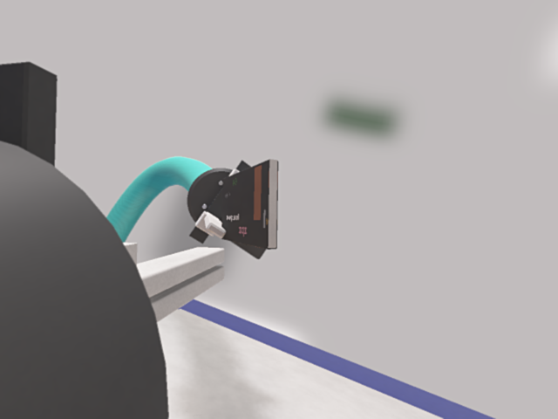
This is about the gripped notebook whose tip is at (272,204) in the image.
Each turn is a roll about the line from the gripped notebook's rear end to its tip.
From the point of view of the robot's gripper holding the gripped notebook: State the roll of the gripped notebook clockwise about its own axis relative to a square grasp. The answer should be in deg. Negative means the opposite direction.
+31

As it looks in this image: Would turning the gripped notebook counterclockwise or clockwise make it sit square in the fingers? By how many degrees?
31° clockwise

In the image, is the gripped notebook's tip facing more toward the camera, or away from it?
toward

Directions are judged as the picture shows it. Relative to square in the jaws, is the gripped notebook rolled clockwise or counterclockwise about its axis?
counterclockwise
